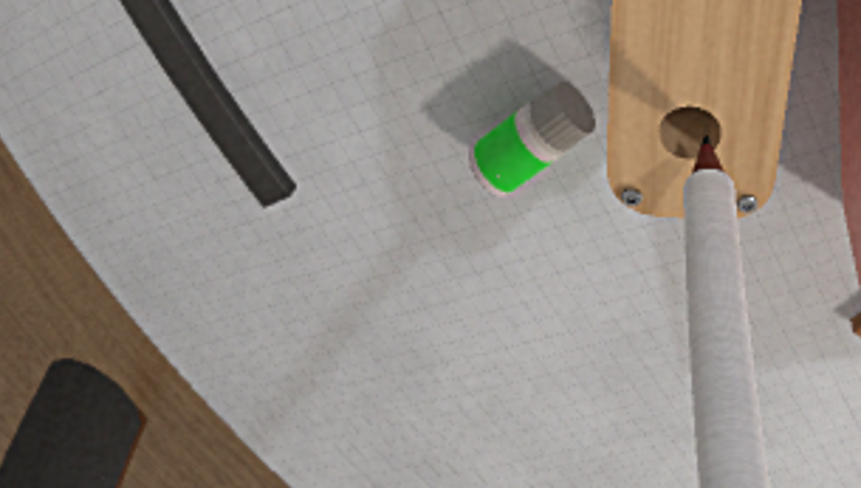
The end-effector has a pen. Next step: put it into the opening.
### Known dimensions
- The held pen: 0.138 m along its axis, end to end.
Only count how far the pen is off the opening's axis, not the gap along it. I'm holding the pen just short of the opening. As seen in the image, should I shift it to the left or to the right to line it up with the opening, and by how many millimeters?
To the left, 3.4 mm

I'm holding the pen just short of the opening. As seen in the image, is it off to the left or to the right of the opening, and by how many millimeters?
To the right, 3.4 mm

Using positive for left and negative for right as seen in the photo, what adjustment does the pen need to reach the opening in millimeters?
+3.4 mm

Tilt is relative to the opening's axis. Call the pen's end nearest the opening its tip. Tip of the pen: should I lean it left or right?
Right.

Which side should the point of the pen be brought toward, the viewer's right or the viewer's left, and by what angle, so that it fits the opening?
The viewer's right, 2°

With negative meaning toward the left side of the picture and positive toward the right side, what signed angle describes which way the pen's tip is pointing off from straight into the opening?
-2°
